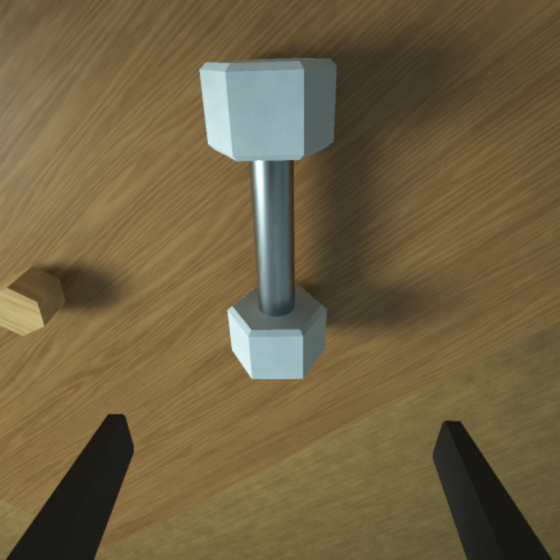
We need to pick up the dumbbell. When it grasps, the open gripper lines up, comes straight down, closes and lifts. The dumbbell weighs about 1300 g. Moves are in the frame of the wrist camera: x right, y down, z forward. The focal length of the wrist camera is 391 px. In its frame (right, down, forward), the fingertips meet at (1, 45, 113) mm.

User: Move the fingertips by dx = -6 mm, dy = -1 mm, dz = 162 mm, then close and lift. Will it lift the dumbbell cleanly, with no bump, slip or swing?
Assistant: No

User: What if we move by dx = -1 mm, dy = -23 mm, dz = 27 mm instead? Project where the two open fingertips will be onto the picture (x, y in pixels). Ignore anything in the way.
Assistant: (156, 338) and (405, 342)
